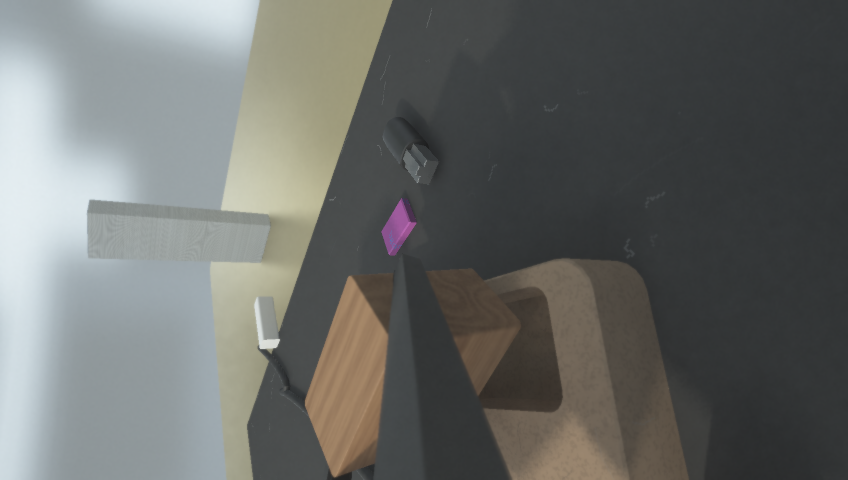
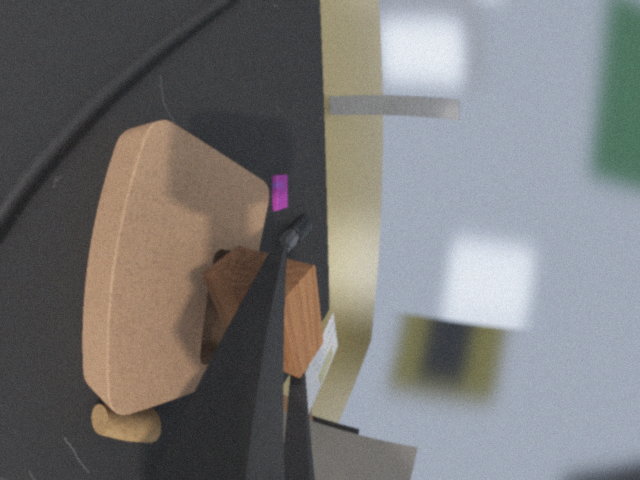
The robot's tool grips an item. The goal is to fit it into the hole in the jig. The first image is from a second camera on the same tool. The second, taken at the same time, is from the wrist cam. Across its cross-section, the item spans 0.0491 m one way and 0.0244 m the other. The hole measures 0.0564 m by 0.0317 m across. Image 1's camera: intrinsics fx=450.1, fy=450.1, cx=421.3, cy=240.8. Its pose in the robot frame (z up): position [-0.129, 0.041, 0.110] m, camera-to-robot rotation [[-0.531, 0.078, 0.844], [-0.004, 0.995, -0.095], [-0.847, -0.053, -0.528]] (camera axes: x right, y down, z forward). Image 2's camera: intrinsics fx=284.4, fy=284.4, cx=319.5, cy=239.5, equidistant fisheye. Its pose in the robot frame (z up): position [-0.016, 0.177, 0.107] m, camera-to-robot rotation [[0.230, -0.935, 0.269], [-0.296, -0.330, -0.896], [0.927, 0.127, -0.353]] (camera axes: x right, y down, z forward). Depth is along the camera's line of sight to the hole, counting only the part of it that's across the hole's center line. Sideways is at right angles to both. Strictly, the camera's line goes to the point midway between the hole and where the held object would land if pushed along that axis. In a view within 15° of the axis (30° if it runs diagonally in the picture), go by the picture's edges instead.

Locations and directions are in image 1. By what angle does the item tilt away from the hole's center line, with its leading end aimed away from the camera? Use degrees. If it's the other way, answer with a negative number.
+4
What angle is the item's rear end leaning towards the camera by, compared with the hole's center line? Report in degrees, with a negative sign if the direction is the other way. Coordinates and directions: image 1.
+4
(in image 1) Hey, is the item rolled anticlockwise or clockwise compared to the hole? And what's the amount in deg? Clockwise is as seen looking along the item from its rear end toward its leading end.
39° anticlockwise
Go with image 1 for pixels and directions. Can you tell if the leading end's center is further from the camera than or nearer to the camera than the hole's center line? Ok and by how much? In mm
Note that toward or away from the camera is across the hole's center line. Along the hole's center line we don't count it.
5 mm further
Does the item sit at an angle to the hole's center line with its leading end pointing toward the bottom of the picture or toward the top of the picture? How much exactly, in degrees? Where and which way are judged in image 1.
4° up
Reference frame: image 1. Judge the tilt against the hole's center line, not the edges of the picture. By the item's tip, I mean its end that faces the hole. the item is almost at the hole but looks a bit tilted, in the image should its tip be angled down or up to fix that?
its tip should be angled down.
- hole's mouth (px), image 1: (482, 352)
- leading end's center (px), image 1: (461, 354)
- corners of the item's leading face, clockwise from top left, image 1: (470, 266), (523, 324), (451, 438), (414, 377)
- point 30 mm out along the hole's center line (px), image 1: (394, 361)
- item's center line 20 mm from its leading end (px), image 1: (407, 365)
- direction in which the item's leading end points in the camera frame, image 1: [0.80, 0.00, 0.60]
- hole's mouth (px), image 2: (226, 308)
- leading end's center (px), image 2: (235, 299)
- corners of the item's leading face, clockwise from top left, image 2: (202, 273), (239, 244), (260, 318), (233, 348)
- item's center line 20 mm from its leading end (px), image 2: (267, 312)
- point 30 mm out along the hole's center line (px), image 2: (279, 324)
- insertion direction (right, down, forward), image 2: [-0.93, -0.13, 0.35]
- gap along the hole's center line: 4 mm
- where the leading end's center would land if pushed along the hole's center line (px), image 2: (228, 297)
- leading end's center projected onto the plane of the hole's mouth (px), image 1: (472, 353)
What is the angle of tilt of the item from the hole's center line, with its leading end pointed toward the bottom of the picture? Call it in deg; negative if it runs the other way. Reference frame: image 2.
-5
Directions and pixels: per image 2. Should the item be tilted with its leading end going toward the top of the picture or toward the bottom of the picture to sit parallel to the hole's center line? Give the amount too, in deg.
5° down
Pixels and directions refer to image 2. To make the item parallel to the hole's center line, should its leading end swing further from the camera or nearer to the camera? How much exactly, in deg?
4° nearer
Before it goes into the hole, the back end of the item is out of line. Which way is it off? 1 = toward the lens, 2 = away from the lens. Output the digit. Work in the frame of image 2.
1
